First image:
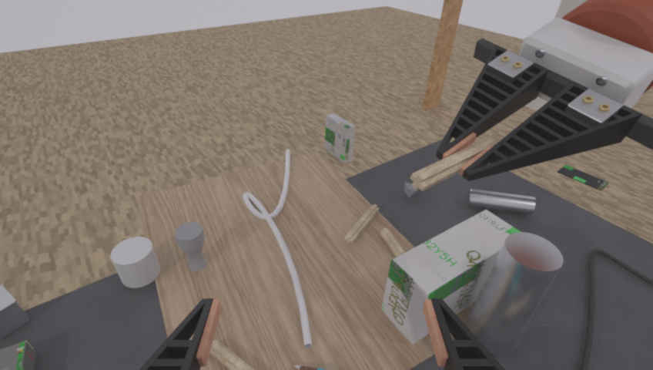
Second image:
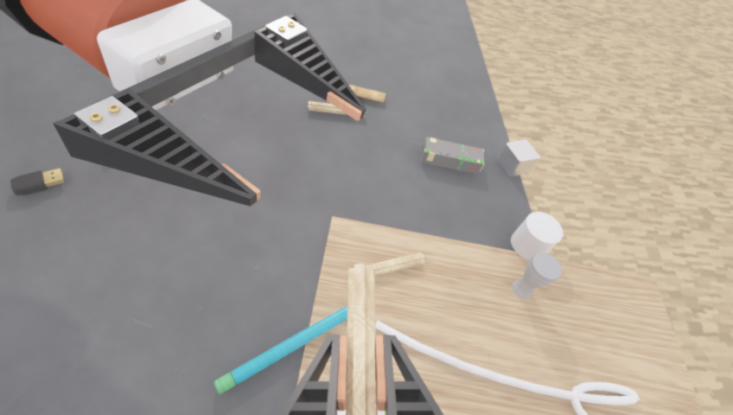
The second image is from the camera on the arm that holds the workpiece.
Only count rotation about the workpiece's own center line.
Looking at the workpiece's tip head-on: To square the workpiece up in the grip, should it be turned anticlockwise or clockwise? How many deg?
10° anticlockwise

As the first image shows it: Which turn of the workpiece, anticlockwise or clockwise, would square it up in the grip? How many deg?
10° anticlockwise

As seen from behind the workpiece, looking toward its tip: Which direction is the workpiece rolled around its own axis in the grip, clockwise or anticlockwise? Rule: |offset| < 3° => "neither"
Anticlockwise
